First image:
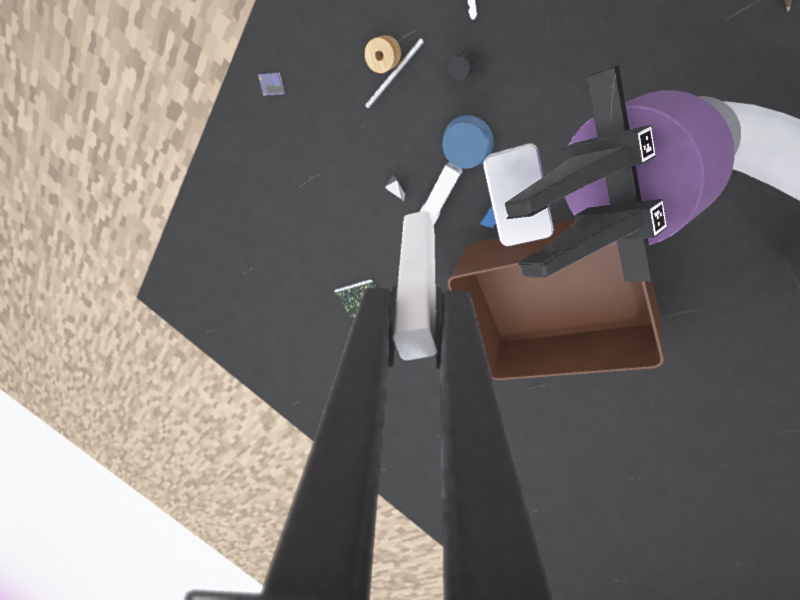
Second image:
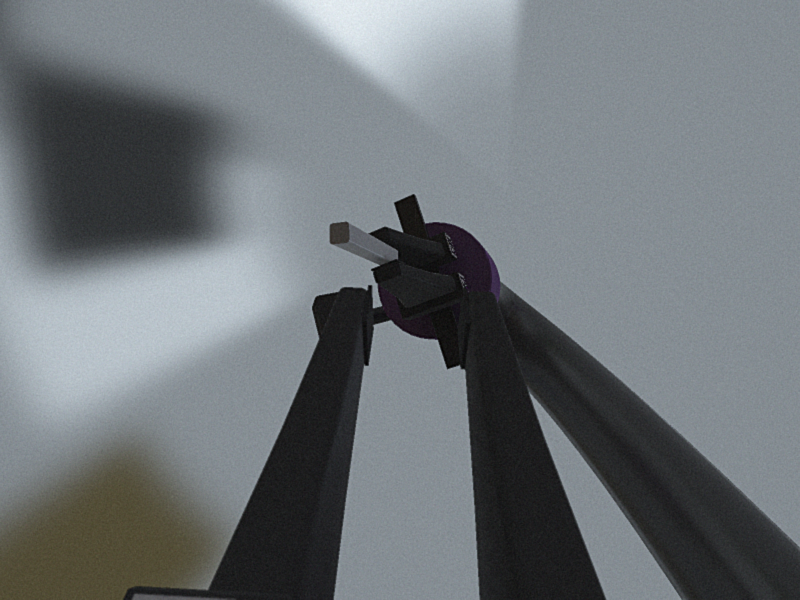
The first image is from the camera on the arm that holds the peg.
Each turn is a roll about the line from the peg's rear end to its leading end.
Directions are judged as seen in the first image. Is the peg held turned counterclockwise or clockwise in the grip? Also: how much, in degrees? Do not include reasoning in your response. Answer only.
Counterclockwise, 16°
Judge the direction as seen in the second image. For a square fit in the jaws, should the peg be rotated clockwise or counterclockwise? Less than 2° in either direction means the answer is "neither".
Counterclockwise
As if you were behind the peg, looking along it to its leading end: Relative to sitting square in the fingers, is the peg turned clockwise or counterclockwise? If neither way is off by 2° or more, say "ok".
Counterclockwise
